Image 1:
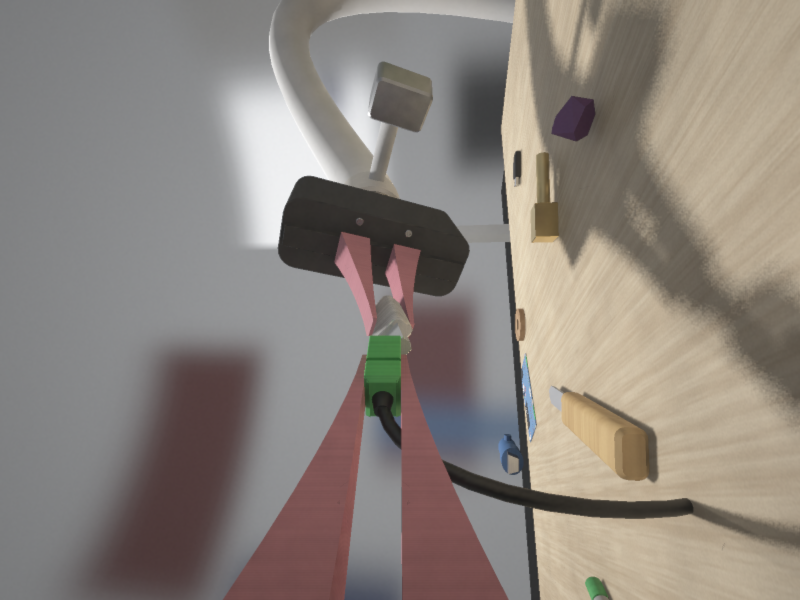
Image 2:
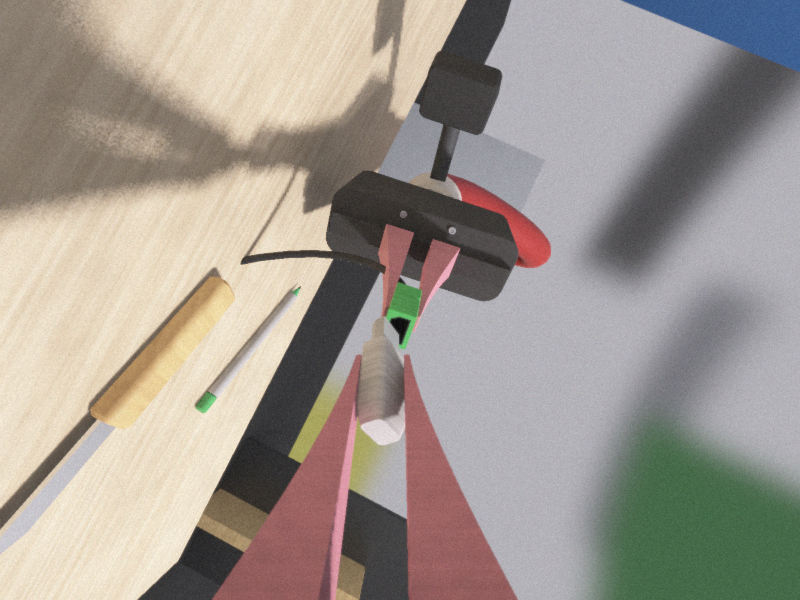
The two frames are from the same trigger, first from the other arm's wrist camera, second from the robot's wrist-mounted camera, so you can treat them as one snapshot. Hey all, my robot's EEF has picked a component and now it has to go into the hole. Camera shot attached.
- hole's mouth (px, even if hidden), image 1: [385, 354]
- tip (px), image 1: [398, 352]
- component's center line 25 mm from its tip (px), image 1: [389, 328]
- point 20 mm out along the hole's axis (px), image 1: [387, 330]
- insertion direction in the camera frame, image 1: [0.00, 0.44, -0.90]
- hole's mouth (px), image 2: [397, 330]
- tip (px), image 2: [384, 328]
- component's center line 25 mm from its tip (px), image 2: [383, 370]
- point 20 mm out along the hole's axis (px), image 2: [389, 357]
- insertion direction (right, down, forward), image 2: [0.14, -0.49, 0.86]
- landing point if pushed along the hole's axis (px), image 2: [385, 326]
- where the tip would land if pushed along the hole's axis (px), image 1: [398, 354]
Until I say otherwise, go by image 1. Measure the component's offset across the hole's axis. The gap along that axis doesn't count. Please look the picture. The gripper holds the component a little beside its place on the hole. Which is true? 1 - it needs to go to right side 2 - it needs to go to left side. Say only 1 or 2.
2
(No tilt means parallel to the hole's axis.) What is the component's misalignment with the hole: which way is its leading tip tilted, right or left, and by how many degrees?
Right, 10 degrees
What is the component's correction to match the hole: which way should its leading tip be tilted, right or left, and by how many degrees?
Left, 10 degrees
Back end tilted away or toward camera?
away
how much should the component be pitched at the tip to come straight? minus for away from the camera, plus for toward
-6°
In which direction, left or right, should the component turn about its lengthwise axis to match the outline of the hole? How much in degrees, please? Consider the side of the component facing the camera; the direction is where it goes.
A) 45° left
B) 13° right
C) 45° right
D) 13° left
A
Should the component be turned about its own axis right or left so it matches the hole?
left
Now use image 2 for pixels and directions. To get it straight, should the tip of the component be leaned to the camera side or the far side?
Lean it 6° to the far side.
